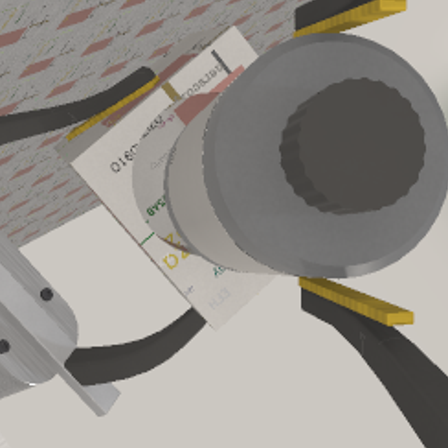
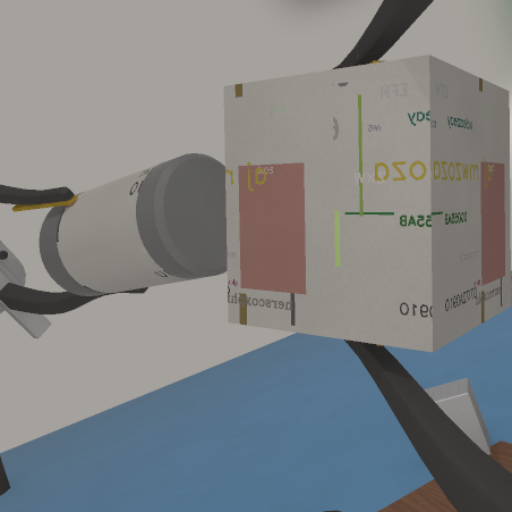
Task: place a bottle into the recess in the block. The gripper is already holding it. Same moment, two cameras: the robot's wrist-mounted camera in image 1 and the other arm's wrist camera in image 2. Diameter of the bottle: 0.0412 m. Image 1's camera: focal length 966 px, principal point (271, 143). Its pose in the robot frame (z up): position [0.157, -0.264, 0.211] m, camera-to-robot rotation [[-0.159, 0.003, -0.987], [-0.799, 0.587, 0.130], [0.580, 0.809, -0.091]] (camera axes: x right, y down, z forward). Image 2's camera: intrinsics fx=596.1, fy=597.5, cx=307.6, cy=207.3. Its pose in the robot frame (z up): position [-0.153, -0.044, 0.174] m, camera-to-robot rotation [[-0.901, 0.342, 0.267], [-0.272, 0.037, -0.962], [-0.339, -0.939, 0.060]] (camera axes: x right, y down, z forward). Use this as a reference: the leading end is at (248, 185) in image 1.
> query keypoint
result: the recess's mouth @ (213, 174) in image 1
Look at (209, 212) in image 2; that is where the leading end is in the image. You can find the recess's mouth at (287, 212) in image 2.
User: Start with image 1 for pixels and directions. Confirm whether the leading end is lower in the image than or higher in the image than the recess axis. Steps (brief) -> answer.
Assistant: Leading end at (248, 185), recess at (213, 174)
Gap along the axis ≈ 32.5 mm
Pushed straight in, it lands at (215, 172)
Its miss has a component of 2.4 px toward the top of the picture
Scale that way ≈ 3.68 px/mm
Offset = 2.4 / 3.68 = 0.7 mm
Answer: higher
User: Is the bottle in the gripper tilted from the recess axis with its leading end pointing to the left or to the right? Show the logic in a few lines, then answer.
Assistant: Leading end at (248, 185)
50 mm back along its center line: (301, 166)
If it were straight, that would be at (319, 214)
The difference has a component of 16.7 px to the left
At about 4.97 px/mm, that's 16.7 / 4.97 = 3.4 mm
Its tail end leans asin(3.4 / 50) = 4° that way, so its leading end points to the right
Answer: right
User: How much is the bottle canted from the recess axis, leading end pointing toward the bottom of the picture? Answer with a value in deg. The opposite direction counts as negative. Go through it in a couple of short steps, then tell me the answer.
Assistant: Leading end at (248, 185)
50 mm back along its center line: (301, 166)
If it were straight, that would be at (319, 214)
The difference has a component of 48.5 px toward the top of the picture
At about 5.26 px/mm, that's 48.5 / 5.26 = 9.2 mm
Its tail end leans asin(9.2 / 50) = 11° that way, so its leading end points toward the bottom of the picture
Answer: 11
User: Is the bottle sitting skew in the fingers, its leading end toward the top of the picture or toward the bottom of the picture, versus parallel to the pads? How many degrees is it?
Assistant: 6 deg down
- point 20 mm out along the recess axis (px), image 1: (232, 182)
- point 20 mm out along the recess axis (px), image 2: (236, 212)
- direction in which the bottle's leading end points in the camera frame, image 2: [0.77, -0.18, -0.61]
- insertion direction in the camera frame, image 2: [0.83, 0.00, -0.56]
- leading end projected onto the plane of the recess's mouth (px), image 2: (289, 213)
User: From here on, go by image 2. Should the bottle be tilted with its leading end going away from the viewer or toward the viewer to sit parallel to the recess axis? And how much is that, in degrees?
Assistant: 4 deg away
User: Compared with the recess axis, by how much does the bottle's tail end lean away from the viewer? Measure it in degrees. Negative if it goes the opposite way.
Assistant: 4
